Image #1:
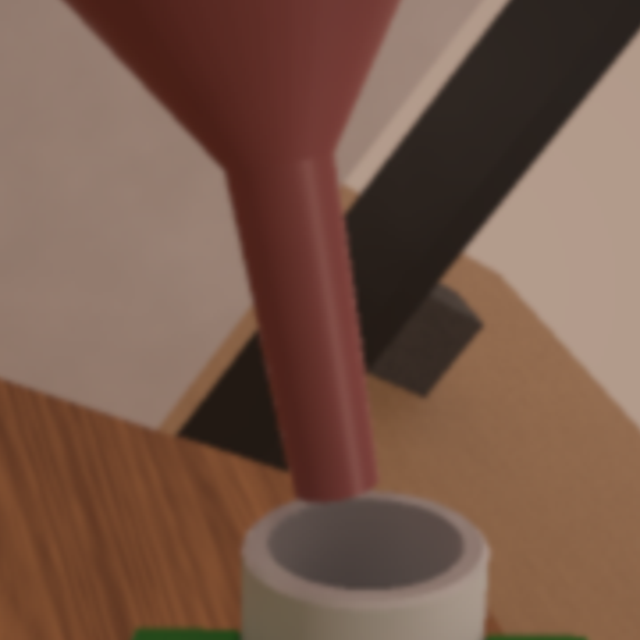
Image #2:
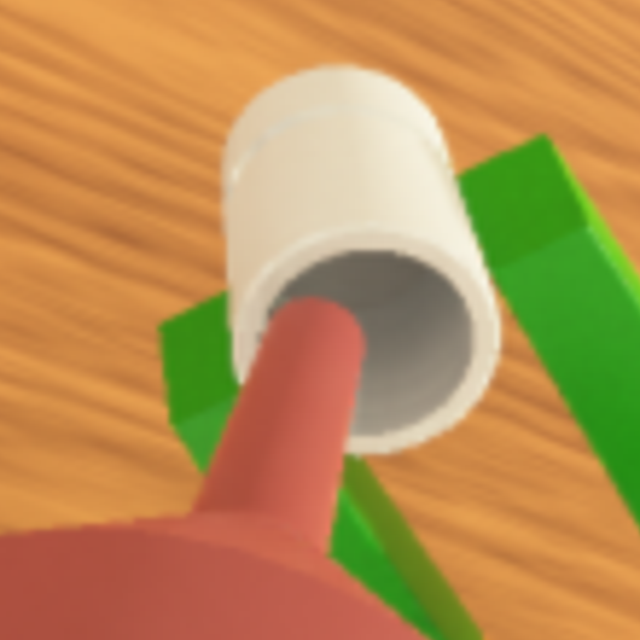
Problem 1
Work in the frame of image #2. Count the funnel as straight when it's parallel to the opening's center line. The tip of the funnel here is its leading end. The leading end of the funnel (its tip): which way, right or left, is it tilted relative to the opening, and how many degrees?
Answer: Right, 12°
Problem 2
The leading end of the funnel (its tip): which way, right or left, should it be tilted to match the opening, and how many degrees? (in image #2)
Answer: Left, 12°
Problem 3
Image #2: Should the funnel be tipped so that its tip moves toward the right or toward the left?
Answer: Its tip should move toward the left.
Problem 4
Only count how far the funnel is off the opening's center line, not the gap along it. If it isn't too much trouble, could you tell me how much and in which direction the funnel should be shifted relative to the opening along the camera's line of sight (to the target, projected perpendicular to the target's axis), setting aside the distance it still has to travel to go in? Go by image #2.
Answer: 2 mm away from the camera
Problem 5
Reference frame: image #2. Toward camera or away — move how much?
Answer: 2 mm away from the camera.
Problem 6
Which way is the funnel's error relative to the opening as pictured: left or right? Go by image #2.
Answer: Left
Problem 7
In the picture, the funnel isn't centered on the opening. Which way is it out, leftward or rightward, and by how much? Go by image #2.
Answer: Leftward, 3 mm
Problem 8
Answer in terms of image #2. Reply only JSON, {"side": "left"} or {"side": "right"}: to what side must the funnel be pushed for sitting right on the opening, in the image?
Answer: {"side": "right"}
